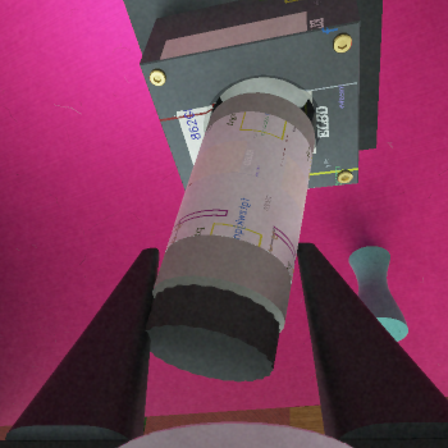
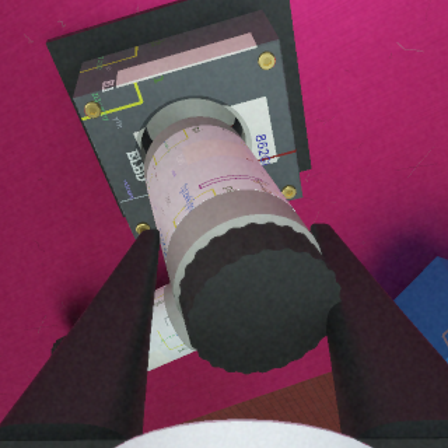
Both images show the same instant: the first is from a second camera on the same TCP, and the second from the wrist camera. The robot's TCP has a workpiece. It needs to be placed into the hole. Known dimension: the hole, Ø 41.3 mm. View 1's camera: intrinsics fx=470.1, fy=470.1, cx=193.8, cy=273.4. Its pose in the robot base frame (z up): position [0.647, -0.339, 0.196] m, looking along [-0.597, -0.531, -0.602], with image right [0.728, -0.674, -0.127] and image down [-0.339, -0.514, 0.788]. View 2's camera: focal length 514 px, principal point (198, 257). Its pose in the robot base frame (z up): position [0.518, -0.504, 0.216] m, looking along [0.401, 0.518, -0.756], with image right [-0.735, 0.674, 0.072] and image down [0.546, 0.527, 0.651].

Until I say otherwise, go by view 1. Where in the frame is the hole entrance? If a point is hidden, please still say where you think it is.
(261, 130)
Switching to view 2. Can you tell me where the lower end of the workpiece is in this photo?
(195, 166)
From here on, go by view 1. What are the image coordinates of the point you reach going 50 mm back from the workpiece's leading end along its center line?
(234, 242)
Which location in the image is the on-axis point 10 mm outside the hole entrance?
(260, 146)
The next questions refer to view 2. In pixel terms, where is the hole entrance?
(194, 152)
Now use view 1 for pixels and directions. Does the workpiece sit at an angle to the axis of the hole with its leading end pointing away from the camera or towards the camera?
Towards
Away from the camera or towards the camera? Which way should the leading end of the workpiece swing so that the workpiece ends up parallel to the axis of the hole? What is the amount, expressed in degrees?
Away, 7°
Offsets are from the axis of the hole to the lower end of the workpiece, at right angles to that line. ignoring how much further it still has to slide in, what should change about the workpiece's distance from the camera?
make it farther
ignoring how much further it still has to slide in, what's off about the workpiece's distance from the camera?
it's too close
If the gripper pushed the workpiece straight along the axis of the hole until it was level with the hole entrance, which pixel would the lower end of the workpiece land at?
(261, 124)
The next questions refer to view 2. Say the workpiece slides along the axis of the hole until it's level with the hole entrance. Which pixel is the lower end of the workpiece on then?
(194, 158)
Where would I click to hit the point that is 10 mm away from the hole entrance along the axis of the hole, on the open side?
(195, 165)
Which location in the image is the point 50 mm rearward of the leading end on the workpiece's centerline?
(226, 232)
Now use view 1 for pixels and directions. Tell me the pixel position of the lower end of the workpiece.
(260, 134)
